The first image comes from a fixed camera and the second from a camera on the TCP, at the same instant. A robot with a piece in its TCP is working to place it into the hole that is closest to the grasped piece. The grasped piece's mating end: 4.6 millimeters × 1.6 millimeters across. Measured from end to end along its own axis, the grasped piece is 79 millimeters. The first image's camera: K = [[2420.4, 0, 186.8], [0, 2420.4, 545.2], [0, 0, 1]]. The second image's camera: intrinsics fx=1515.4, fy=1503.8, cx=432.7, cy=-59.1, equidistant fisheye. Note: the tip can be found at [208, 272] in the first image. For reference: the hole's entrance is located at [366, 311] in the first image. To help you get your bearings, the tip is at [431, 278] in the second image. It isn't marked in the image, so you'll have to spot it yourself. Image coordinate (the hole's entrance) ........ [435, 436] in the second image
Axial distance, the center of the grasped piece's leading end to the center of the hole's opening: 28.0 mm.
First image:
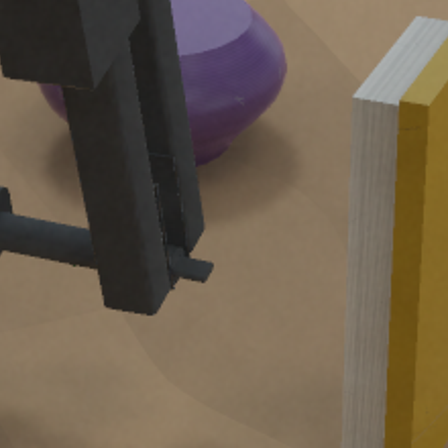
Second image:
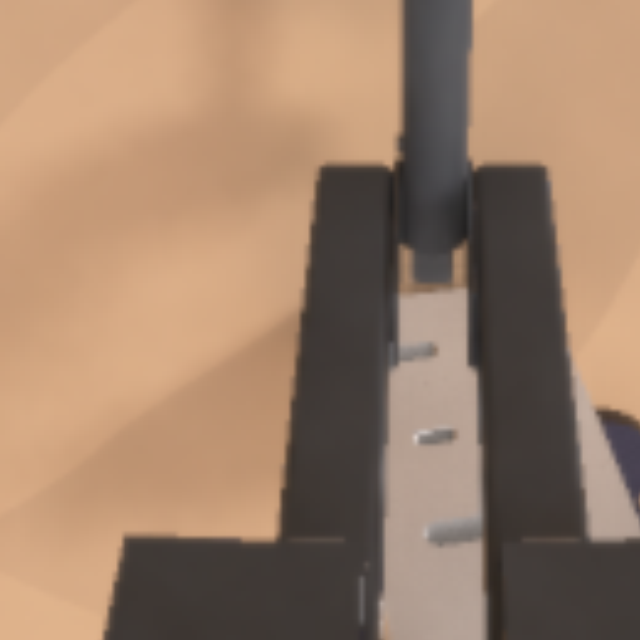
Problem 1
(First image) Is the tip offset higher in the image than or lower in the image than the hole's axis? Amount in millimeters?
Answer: higher, 1.1 mm
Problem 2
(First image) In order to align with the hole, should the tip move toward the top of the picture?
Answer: no
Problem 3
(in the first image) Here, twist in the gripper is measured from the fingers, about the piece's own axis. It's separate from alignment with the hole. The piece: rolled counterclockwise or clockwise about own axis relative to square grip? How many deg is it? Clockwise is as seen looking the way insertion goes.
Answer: Unclear from this view: somewhere between 16° clockwise and 19° counterclockwise. A closer look or another angle would help.
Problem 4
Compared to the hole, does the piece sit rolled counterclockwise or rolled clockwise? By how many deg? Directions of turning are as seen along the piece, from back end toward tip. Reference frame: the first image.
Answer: Unclear from this view: probably between 43° clockwise and 8° clockwise. A closer look or another angle would help.
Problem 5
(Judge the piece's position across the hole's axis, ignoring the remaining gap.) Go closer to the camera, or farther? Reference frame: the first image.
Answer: Farther.
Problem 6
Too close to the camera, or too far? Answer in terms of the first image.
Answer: Too close.
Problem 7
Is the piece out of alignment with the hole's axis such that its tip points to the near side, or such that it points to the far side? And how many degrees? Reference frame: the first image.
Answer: 0°
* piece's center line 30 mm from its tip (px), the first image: [49, 240]
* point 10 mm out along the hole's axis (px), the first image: [310, 300]
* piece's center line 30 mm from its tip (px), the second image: [436, 48]
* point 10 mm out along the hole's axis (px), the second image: [436, 379]
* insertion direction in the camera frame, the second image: [-0.01, 0.88, 0.47]
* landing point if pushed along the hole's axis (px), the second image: [428, 449]
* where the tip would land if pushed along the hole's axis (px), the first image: [364, 304]
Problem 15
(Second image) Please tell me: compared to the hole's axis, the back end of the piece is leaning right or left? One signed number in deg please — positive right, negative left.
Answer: 0
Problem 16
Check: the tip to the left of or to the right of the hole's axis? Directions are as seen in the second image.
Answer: left
